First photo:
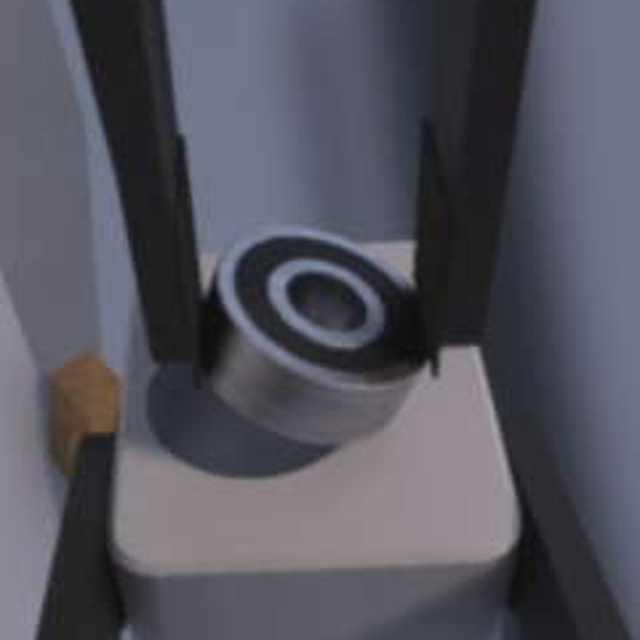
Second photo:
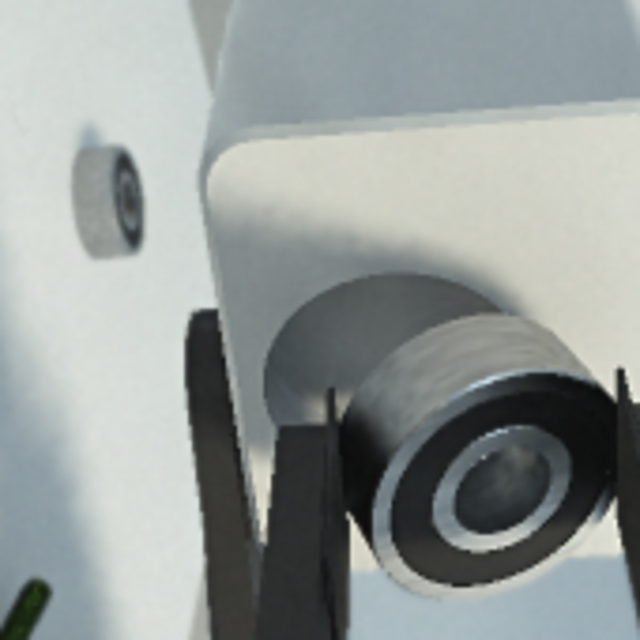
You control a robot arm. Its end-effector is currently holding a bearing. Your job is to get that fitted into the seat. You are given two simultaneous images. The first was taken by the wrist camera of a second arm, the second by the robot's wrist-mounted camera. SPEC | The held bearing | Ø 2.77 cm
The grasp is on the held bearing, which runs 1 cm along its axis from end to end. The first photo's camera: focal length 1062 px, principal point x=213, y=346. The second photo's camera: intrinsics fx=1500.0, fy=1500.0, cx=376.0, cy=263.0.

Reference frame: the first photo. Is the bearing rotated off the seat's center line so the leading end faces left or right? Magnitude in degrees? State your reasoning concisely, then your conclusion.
Leading end at x=299, y=358
10 mm back along its center line: x=327, y=301
If it were straight, that would be at x=297, y=298
The difference has a component of 29.9 px right
At about 8.41 px/mm, that's 29.9 / 8.41 = 3.6 mm
Its back end leans asin(3.6 / 10) = 21° that way, so its leading end points left
Answer: Left, 21 degrees
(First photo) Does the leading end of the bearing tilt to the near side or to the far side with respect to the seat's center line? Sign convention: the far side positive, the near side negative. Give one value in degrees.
+1
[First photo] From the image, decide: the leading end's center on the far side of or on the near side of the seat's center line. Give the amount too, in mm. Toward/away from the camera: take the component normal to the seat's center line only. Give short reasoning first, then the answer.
The first photo: leading end at x=299, y=358, seat at x=253, y=394
The second photo: leading end at x=460, y=431, seat at x=398, y=386
Let g be the gap along the axis, d the offset away from the first photo's camera, and s the offset to the right in the first photo
s ≈ 6.1 mm
In the first photo it looks 4.1 mm out along the axis: 0.69 g + 0.72 d - 0.02 s = 4.1
In the second photo it looks 4.7 mm out along the axis: 0.6 g - 0.8 d - 0.04 s = 4.7
Solving: g = 7.1 mm, d = -0.9 mm
Answer: Near side, 0.9 mm
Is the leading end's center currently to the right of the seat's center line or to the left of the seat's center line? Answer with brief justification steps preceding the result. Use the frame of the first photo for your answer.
Leading end at x=299, y=358, seat at x=253, y=394
Gap along the axis ≈ 7.0 mm
Pushed straight in, it lands at x=300, y=396
Its miss has a component of 47.1 px right
Scale that way ≈ 7.66 px/mm
Offset = 47.1 / 7.66 = 6.1 mm
Answer: Right
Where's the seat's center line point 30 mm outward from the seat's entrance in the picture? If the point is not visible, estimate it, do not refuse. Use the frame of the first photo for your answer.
x=238, y=208
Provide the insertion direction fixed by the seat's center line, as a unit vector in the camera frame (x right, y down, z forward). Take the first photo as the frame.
[0.08, 0.72, 0.69]
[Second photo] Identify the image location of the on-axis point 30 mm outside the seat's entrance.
x=405, y=591
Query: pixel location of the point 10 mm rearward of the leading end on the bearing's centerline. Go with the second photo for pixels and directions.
x=502, y=490
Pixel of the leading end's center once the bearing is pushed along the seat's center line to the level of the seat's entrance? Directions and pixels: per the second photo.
x=456, y=389
